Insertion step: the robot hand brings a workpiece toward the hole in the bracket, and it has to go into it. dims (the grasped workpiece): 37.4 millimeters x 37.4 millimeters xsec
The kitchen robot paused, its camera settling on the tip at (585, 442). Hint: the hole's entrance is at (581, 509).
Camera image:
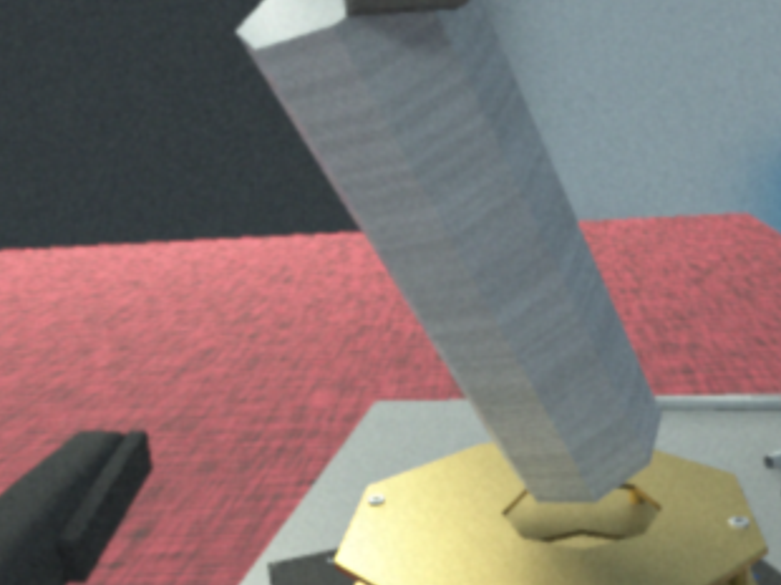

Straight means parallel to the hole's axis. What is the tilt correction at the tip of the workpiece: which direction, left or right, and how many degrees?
Left, 19°
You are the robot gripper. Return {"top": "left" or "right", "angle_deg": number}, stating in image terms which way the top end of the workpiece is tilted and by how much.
{"top": "left", "angle_deg": 19}
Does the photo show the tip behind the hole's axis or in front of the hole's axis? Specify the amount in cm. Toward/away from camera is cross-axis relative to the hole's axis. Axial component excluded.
behind, 0.06 cm
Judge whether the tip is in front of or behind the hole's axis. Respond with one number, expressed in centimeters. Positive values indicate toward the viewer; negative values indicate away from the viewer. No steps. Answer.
-0.06
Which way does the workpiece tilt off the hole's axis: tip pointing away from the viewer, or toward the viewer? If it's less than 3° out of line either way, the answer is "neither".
away
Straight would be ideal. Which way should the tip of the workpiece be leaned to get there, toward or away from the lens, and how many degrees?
Toward the lens, 25°
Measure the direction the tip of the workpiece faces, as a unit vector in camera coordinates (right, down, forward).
[0.38, 0.67, 0.64]
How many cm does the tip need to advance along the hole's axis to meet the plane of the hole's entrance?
1.82 cm
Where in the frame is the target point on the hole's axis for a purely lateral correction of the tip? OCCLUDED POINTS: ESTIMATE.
(579, 443)
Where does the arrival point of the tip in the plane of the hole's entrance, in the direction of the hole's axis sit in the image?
(587, 508)
